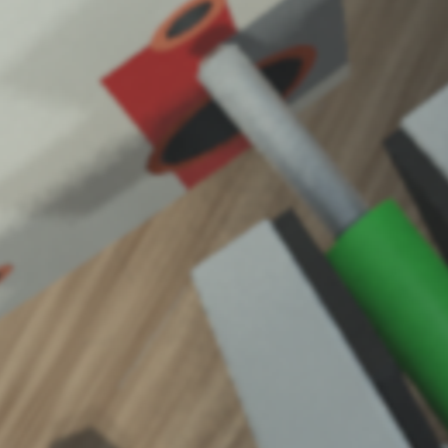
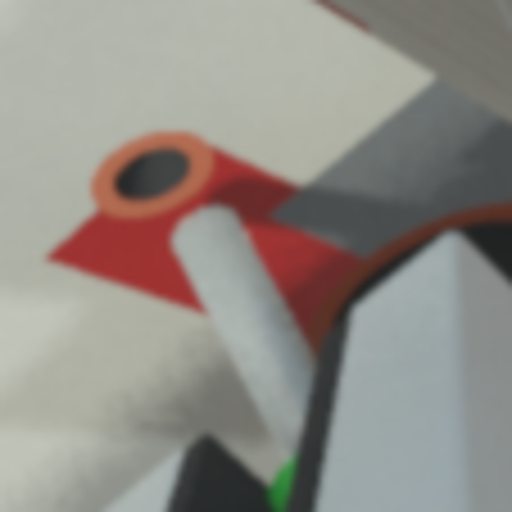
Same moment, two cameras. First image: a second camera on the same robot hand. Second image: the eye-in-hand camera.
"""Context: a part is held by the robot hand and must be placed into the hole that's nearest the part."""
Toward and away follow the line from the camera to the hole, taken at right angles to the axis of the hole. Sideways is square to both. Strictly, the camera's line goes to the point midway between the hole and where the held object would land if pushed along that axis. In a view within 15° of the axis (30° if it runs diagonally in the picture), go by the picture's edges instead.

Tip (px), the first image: (213,57)
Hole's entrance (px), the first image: (188,19)
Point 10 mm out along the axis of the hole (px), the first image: (260,121)
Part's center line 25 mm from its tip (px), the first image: (411,302)
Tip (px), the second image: (200,224)
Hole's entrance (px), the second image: (152,174)
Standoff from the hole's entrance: 0.27 cm
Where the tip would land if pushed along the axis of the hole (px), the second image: (186,189)
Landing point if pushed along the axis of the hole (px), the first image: (194,30)
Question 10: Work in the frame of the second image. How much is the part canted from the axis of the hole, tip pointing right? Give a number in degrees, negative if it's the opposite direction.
-5
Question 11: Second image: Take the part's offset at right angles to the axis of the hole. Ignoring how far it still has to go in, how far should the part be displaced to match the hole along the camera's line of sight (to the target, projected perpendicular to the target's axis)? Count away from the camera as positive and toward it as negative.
-2.6 mm
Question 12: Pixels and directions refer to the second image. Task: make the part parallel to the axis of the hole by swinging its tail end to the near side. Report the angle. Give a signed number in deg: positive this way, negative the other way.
-2
